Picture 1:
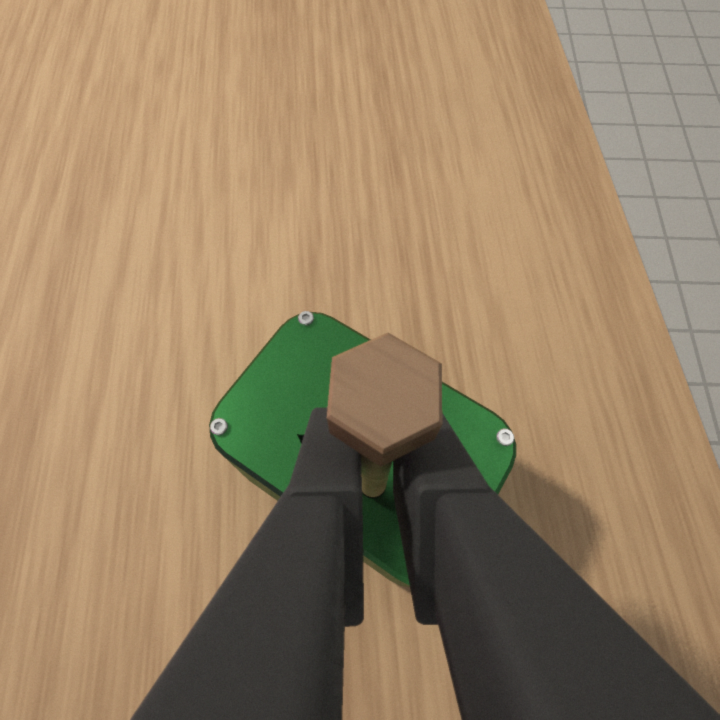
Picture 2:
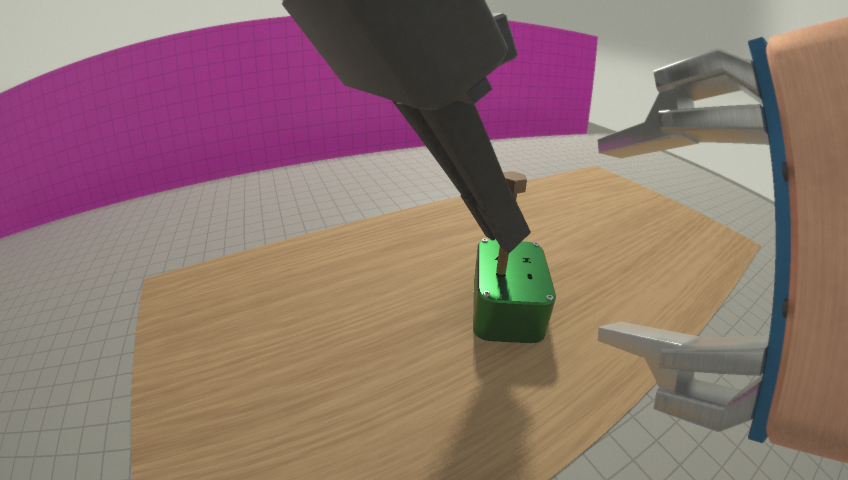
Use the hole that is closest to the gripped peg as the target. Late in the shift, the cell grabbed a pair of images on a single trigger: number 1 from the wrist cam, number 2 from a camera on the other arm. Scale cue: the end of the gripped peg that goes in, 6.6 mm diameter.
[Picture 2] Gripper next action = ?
It's lined up and straight, so slide it straight in.
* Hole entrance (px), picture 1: (373, 484)
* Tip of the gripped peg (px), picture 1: (372, 483)
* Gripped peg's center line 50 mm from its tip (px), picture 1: (380, 425)
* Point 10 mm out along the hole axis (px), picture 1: (374, 477)
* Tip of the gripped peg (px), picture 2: (501, 271)
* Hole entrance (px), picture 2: (500, 274)
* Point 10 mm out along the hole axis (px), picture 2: (502, 262)
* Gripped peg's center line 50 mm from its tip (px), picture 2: (510, 201)
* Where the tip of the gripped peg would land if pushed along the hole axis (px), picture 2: (500, 274)
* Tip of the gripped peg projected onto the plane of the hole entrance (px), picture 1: (372, 485)

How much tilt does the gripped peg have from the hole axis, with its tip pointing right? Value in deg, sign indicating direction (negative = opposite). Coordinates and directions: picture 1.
0.0
